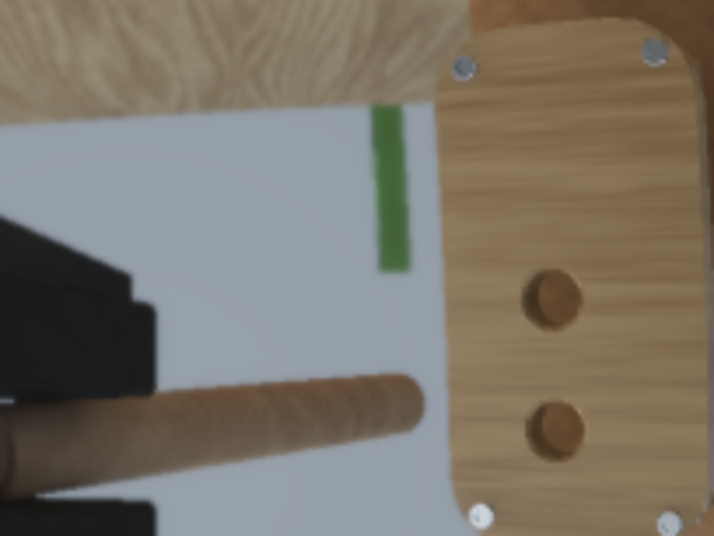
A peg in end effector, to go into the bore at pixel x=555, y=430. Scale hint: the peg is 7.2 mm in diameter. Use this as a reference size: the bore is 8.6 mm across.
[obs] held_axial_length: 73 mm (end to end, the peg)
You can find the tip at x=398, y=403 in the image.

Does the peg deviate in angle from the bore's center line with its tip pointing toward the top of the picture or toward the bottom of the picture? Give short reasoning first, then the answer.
Tip at x=398, y=403
50 mm back along its center line: x=155, y=433
If it were straight, that would be at x=168, y=466
The difference has a component of 35.6 px toward the top of the picture
At about 11.88 px/mm, that's 35.6 / 11.88 = 3.0 mm
Its rear end leans asin(3.0 / 50) = 3° that way, so its tip points toward the bottom of the picture
Answer: down
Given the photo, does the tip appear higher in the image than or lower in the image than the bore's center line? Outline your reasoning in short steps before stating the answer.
Tip at x=398, y=403, bore at x=555, y=430
Gap along the axis ≈ 51.8 mm
Pushed straight in, it lands at x=531, y=367
Its miss has a component of 67.3 px toward the top of the picture
Scale that way ≈ 6.76 px/mm
Offset = 67.3 / 6.76 = 10.0 mm
Answer: higher
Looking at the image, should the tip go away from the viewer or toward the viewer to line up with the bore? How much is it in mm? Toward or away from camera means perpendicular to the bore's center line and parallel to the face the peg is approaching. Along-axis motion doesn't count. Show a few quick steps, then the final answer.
Tip at x=398, y=403, bore at x=555, y=430
Gap along the axis ≈ 51.8 mm
Pushed straight in, it lands at x=531, y=367
Its miss has a component of 2.0 px away from the viewer
Scale that way ≈ 6.35 px/mm
Offset = 2.0 / 6.35 = 0.3 mm
Answer: toward, 0.3 mm
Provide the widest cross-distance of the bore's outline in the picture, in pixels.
58 px
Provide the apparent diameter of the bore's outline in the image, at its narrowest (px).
54 px
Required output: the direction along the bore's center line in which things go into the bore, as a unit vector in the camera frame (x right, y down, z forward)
[0.55, -0.13, 0.82]
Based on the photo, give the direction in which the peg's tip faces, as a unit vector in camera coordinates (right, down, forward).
[0.57, -0.08, 0.81]
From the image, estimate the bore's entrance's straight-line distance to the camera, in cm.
21.0 cm
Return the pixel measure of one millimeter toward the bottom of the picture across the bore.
6.8
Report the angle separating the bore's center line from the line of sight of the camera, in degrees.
18°
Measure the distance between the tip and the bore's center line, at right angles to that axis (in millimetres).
10.0 mm
